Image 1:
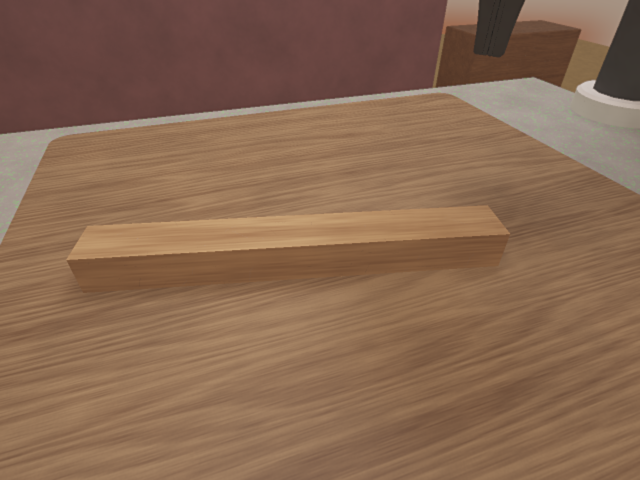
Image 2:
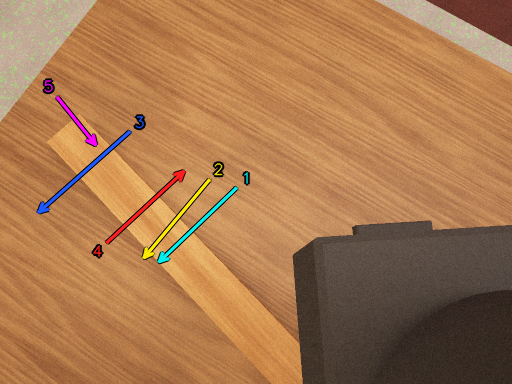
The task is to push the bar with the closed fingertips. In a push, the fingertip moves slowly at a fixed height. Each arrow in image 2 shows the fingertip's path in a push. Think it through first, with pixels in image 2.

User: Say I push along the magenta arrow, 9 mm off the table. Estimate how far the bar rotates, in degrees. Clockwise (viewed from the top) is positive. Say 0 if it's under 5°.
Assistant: Center of mass: (179, 248)
Path: (57, 97) to (95, 144)
The line of the push goes through the center of mass.
That leaves almost no lever to turn it.
Answer: 0
